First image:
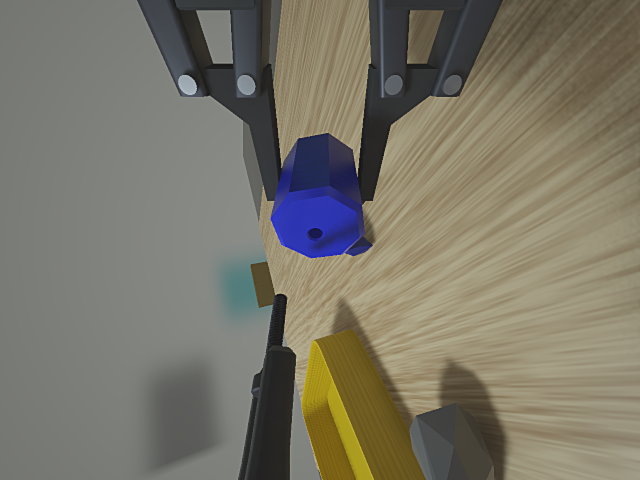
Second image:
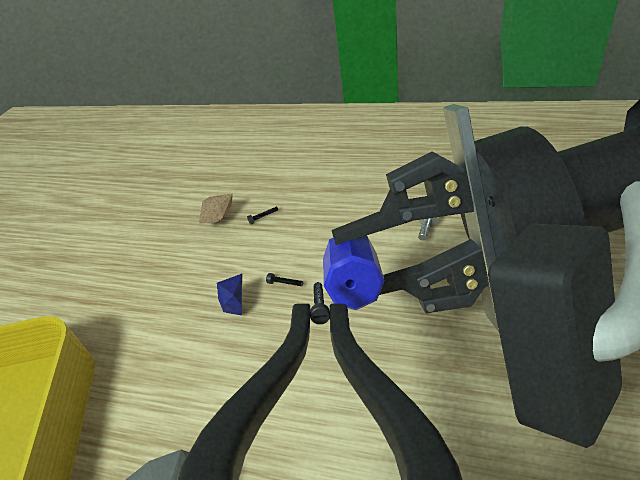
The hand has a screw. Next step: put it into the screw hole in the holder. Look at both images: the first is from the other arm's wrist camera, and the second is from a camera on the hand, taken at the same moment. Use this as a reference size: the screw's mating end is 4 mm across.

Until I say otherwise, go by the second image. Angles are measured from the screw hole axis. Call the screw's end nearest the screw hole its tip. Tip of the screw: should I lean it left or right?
Right.

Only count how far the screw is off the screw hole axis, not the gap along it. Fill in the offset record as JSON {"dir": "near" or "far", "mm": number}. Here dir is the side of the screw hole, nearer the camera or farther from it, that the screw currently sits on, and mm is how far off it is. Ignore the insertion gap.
{"dir": "near", "mm": 7}

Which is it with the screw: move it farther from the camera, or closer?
Move it farther from the camera, 7 mm.

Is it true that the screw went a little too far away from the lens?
No

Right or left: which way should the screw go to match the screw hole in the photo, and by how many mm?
Right, 14 mm

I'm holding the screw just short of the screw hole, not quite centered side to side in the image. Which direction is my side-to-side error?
Leftward.
